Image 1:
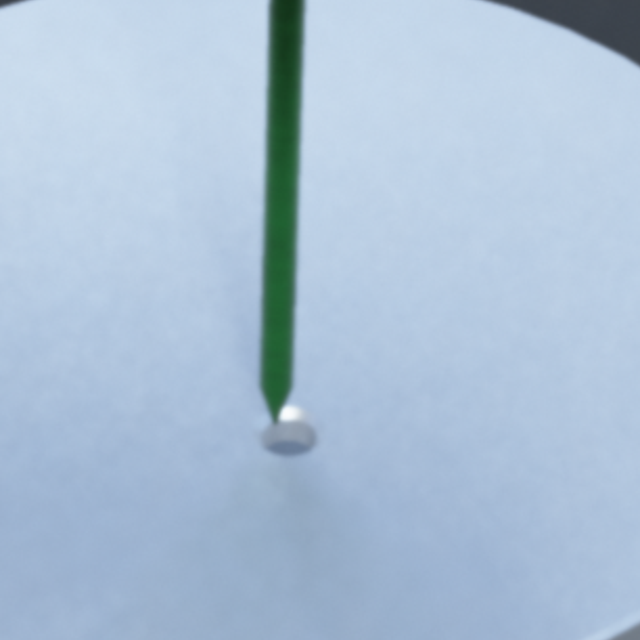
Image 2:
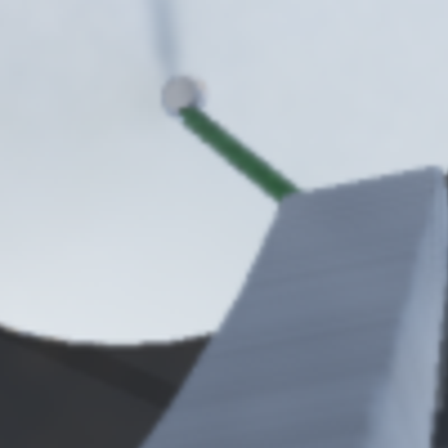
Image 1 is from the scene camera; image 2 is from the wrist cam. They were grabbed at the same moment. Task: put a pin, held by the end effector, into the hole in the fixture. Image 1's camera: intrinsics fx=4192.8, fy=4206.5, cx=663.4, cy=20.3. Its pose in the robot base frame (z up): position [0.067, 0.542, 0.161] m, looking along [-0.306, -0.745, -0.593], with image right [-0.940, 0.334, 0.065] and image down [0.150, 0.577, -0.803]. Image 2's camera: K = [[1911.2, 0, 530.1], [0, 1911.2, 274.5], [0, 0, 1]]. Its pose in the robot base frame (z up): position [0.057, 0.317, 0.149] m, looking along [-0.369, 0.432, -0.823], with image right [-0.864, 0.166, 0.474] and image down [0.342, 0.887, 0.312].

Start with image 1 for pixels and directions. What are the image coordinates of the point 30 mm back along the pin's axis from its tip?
(287, 9)
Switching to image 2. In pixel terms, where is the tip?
(180, 108)
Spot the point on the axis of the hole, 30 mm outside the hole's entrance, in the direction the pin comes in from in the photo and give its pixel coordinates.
(320, 194)
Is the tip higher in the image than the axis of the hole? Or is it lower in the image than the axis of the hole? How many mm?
Lower, 1 mm
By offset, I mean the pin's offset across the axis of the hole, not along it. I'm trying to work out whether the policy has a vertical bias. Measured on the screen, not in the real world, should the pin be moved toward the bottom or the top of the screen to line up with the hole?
Top
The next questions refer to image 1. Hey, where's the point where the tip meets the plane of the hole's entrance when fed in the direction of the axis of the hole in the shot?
(275, 439)
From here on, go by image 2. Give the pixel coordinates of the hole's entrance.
(184, 96)
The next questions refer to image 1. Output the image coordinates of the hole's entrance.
(289, 431)
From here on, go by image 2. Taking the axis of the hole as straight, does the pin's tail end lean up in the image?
No
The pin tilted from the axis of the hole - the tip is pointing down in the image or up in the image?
Up
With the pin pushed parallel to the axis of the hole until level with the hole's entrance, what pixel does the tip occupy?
(175, 104)
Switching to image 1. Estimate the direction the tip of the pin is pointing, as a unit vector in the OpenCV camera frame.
[-0.08, 0.78, 0.62]
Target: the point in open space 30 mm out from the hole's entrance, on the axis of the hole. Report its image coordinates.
(295, 11)
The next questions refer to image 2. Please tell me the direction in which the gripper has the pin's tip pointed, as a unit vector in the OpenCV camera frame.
[-0.48, -0.34, 0.81]
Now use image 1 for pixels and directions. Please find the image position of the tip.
(275, 422)
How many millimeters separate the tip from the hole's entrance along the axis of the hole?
1 mm
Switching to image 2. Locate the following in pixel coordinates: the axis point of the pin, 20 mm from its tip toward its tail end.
(268, 180)
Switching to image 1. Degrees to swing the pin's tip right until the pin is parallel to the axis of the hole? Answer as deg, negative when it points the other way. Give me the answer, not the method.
1
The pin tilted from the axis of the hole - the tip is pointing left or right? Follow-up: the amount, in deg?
Left, 1°
